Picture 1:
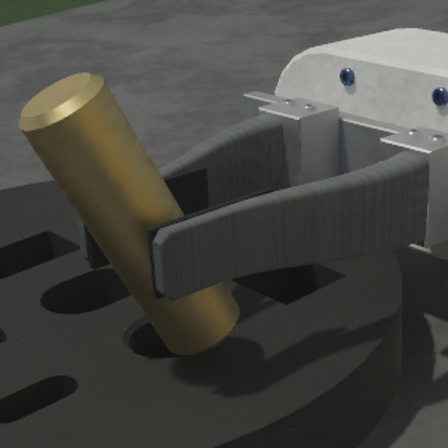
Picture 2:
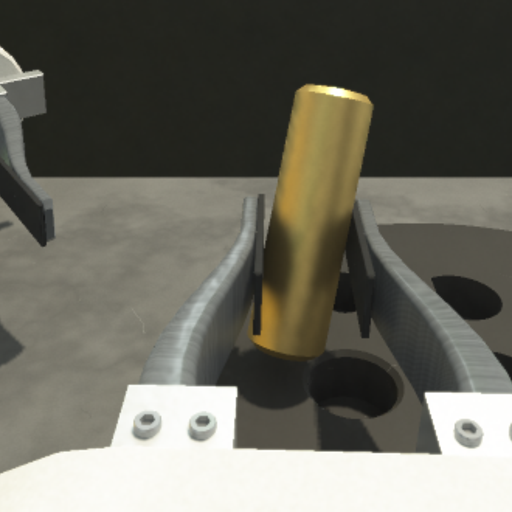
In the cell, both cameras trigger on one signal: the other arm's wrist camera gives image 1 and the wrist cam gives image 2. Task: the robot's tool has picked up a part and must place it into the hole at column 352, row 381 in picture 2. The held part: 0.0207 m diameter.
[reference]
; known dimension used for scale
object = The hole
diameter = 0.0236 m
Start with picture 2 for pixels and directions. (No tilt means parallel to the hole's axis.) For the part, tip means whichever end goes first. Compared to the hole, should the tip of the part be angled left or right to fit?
Right.
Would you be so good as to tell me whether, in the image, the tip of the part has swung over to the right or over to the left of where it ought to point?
It has swung 8° over to the left.
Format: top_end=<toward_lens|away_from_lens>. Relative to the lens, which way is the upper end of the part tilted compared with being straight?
top_end=away_from_lens
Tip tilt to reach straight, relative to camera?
20° away from the camera.
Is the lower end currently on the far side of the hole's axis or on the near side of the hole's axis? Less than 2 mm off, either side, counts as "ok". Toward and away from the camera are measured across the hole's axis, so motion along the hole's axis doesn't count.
ok
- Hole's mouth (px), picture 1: (172, 332)
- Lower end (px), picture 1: (206, 332)
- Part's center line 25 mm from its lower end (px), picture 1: (157, 255)
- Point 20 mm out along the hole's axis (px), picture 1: (162, 265)
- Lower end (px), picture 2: (284, 348)
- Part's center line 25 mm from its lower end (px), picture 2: (303, 255)
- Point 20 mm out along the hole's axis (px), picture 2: (358, 316)
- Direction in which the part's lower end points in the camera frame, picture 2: [-0.20, 0.98, -0.01]
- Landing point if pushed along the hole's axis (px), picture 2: (283, 373)
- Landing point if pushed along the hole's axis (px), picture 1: (209, 358)
